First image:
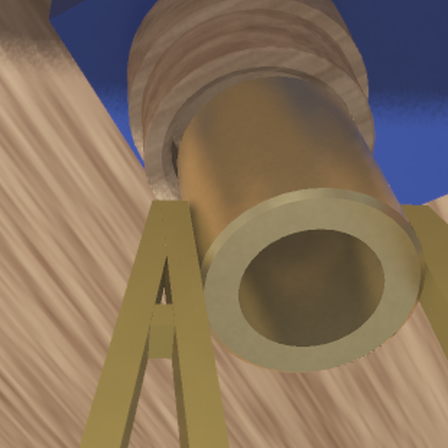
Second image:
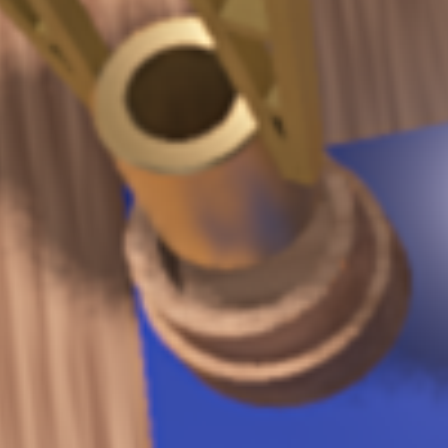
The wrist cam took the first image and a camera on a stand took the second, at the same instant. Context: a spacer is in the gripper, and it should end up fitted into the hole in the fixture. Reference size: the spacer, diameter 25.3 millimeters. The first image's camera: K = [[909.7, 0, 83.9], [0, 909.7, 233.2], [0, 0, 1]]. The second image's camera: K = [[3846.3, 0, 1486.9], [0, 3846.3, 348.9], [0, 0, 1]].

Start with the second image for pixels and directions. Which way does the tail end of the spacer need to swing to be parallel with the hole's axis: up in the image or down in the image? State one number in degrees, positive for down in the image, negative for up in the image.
4

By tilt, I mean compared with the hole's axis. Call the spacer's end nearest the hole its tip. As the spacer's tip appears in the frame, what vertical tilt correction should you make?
Tip tilted up

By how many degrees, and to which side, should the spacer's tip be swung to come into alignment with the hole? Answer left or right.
2 degrees, right

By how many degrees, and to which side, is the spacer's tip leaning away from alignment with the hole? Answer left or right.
2 degrees, left

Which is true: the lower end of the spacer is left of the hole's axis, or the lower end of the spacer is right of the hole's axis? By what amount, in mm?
1.0 mm right

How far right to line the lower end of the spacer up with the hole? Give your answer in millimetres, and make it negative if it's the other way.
-1.0

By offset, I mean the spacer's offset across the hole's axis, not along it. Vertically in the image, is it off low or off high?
High

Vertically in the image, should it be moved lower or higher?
Lower
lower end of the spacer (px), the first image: [267, 161]
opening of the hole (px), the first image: [258, 154]
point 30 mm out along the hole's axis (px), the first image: [290, 284]
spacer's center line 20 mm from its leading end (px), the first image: [293, 237]
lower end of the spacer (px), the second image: [235, 191]
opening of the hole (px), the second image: [240, 228]
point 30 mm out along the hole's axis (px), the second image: [180, 149]
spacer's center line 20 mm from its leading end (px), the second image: [201, 128]
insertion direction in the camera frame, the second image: [-0.02, 0.35, 0.94]
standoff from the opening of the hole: 7.1 mm
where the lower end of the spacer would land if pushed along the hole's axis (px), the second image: [249, 209]
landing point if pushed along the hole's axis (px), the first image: [261, 135]

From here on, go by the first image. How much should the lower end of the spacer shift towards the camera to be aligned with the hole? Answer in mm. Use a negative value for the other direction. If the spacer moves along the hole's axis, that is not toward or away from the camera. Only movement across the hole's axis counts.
-3.1

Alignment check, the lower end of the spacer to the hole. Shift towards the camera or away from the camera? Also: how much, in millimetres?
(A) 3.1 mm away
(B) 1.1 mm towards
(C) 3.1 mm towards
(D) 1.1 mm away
A

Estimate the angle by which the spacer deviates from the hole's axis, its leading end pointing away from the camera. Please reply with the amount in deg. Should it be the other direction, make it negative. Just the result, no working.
4

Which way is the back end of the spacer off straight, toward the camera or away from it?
Toward the camera, by 4°.

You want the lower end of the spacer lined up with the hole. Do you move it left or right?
left
